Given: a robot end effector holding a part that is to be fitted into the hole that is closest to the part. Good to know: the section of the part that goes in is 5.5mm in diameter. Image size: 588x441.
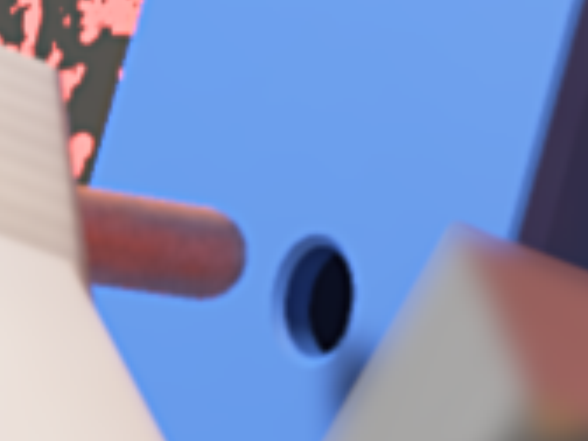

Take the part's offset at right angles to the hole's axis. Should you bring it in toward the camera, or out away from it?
Out away from it
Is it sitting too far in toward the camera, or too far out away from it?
Too far in toward the camera
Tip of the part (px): (236, 259)
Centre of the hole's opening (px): (311, 300)
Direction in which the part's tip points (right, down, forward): [0.80, 0.24, 0.54]
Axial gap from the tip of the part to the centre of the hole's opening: 8.1 mm
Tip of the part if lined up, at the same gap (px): (210, 283)
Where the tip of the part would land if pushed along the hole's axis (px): (338, 276)
